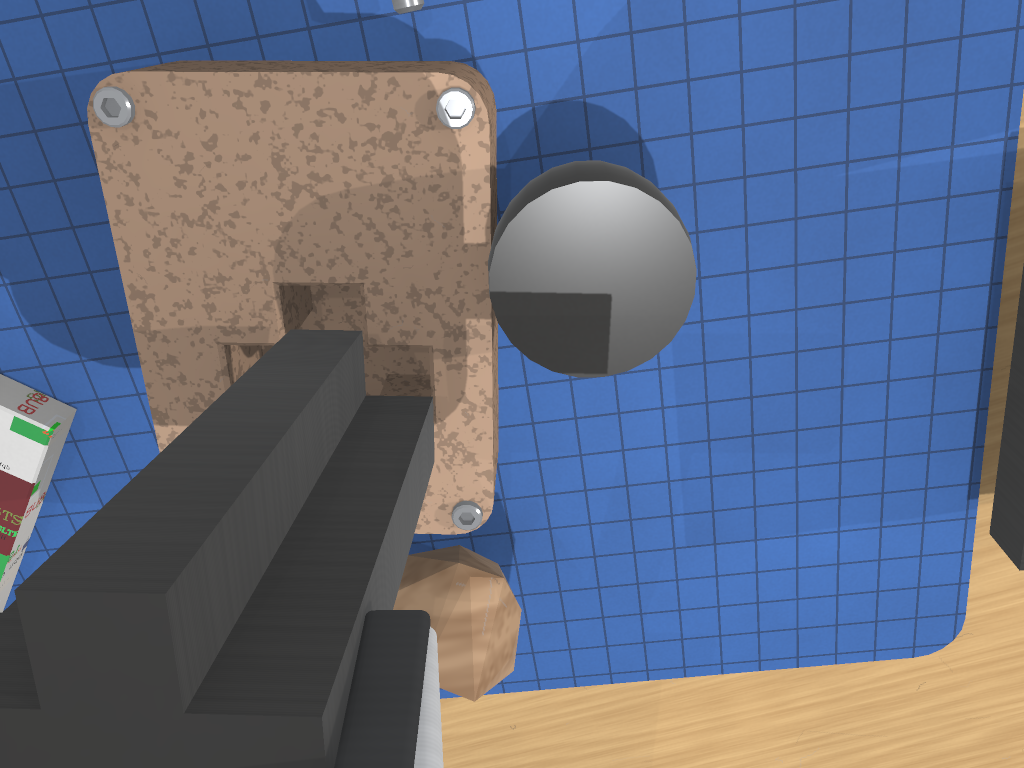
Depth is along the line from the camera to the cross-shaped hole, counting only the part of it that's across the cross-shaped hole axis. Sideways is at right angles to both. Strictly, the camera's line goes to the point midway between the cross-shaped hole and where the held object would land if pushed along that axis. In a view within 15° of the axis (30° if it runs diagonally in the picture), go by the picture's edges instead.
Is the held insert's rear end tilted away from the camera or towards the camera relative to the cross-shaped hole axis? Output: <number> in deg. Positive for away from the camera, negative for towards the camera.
-6
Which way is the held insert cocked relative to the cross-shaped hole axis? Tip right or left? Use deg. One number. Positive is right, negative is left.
3
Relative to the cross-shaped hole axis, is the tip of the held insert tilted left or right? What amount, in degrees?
right, 3 degrees
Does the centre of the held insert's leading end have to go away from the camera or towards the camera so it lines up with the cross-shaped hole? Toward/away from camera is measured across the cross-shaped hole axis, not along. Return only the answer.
towards
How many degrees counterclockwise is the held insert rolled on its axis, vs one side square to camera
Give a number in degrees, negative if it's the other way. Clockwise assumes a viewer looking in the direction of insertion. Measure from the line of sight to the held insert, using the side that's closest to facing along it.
32
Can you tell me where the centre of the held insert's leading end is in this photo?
(333, 427)
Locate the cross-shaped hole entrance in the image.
(328, 384)
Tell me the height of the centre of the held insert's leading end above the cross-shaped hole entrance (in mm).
10.9 mm
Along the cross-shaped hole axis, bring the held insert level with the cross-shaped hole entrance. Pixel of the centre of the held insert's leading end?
(346, 400)
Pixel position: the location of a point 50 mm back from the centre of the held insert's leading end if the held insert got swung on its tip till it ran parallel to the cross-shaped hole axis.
(245, 614)
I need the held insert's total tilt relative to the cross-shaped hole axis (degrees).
7 degrees
